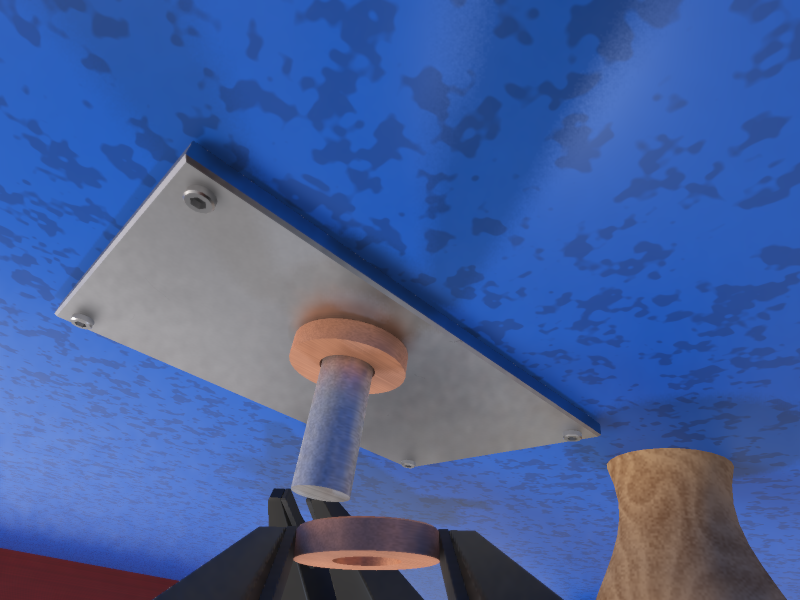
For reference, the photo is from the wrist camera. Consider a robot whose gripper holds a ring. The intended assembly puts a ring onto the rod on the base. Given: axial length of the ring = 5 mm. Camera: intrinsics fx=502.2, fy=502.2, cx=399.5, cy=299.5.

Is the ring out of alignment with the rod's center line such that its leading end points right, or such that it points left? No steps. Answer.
Left
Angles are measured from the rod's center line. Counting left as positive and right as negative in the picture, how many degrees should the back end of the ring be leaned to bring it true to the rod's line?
7°
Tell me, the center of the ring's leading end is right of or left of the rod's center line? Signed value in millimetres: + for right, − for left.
10.0
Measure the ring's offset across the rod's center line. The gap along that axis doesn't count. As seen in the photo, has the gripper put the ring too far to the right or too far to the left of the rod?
It has put it too far to the right.
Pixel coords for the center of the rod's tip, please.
(320, 493)
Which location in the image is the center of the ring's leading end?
(368, 530)
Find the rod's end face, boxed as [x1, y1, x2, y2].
[290, 484, 350, 502]
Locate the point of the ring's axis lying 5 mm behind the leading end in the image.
(366, 560)
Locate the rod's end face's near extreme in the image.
(320, 486)
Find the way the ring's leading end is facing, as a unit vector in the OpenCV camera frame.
[0.01, -0.83, 0.56]
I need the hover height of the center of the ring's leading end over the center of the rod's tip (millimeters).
5.1 mm
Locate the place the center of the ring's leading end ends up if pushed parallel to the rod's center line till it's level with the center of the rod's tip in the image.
(372, 501)
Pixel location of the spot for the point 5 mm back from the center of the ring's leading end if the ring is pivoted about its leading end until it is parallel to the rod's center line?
(363, 560)
